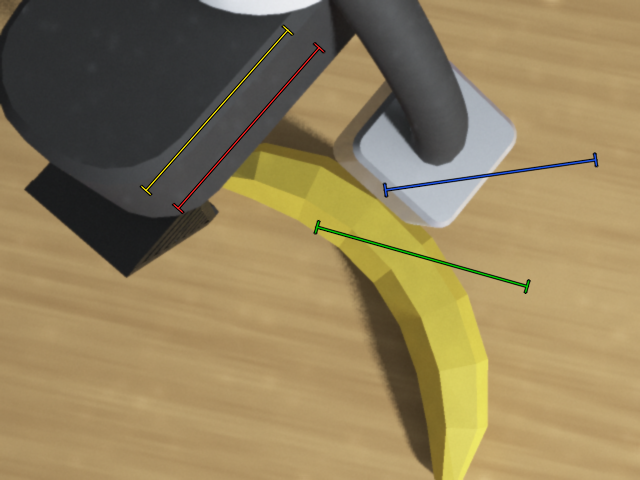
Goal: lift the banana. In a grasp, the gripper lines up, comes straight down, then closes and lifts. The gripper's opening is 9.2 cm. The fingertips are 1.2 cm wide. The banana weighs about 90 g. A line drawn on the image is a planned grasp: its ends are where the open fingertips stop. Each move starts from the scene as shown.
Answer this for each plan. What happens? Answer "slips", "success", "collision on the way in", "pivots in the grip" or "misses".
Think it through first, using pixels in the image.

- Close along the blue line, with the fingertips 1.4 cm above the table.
Open fingertips: (385, 190) and (595, 159)
Way in: a finger hits the banana at (377, 200).
Answer: collision on the way in

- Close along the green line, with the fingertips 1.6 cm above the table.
Open fingertips: (317, 227) and (527, 286)
Way in: a finger hits the banana at (320, 210).
Answer: collision on the way in
